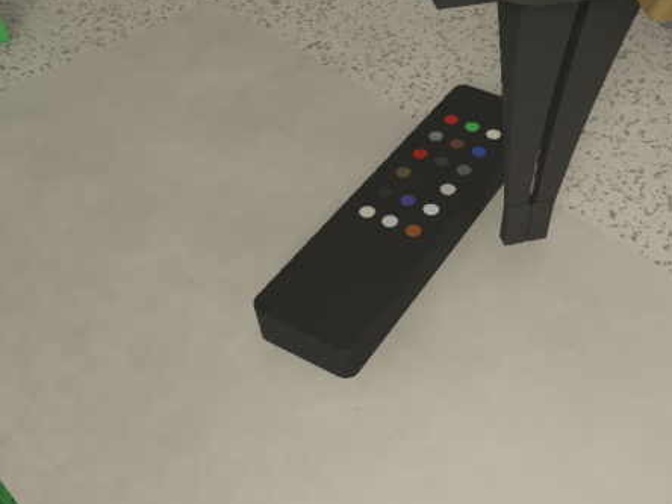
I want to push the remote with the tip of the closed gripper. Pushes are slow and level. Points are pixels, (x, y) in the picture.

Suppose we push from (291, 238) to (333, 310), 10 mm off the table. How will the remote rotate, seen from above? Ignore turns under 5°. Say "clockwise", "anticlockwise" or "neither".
anticlockwise
